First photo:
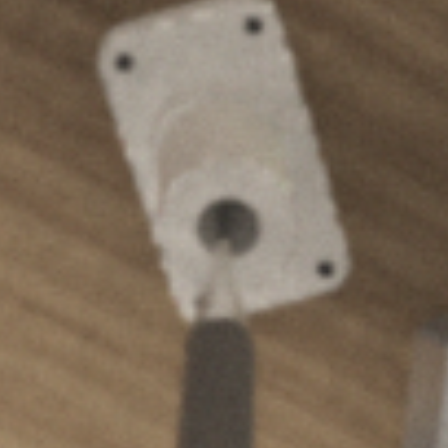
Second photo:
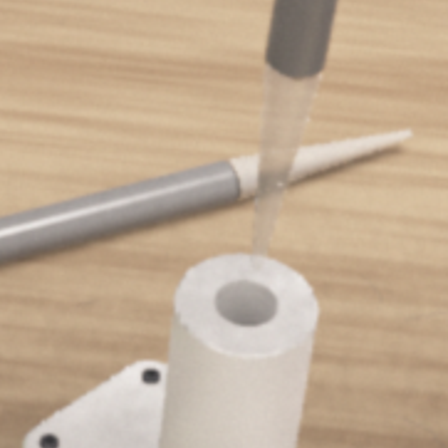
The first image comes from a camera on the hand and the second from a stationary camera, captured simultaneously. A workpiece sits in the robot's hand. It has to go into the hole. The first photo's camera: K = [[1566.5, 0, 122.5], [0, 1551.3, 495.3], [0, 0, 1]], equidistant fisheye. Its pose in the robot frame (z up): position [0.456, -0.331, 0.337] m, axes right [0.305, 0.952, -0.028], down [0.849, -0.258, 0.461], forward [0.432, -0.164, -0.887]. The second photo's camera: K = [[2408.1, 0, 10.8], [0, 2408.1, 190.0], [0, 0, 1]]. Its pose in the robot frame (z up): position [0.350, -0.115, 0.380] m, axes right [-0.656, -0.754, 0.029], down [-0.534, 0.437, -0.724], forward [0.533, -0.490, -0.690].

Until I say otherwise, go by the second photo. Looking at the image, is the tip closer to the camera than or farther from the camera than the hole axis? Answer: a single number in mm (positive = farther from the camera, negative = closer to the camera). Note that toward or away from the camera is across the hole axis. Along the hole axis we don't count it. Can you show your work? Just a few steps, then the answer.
The second photo: tip at (256, 267), hole at (246, 303)
The first photo: tip at (222, 244), hole at (228, 228)
Let g be the gap along the axis, d the offset away from the second photo's camera, and s the offset to the right in the second photo
s ≈ 0.9 mm
In the second photo it looks 6.5 mm out along the axis: 0.7 g + 0.72 d = 6.5
In the first photo it looks -1.3 mm across the axis (right is positive): -0.65 d - 0.76 s = -1.3
Solving: g = 8.3 mm, d = 0.9 mm
Final answer: 0.9

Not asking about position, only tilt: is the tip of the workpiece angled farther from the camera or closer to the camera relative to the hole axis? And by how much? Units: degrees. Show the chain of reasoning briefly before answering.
If it were straight, the workpiece would be seen about 45° from end-on
It's seen about 47° from end-on
Its back end leans 47 - 45 = 2° farther from the camera, so its tip points closer to the camera
Final answer: 2° closer

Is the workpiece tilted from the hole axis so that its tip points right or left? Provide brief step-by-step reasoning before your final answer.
Tip at (256, 267)
50 mm back along its center line: (297, 43)
If it were straight, that would be at (287, 48)
The difference has a component of 10.0 px right
At about 6.28 px/mm, that's 10.0 / 6.28 = 1.6 mm
Its back end leans asin(1.6 / 50) = 2° that way, so its tip points left
Final answer: Left
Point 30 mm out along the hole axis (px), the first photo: (235, 285)
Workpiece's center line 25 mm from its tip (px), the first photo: (221, 295)
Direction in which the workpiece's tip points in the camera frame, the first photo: [0.07, -0.47, 0.88]
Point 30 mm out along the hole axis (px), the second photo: (263, 179)
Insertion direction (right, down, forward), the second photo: [-0.03, 0.72, 0.69]
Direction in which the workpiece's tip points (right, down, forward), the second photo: [-0.06, 0.74, 0.67]
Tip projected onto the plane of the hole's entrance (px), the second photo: (251, 300)
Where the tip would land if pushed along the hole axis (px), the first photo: (221, 230)

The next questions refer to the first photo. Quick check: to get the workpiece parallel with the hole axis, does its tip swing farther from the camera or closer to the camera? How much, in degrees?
0°
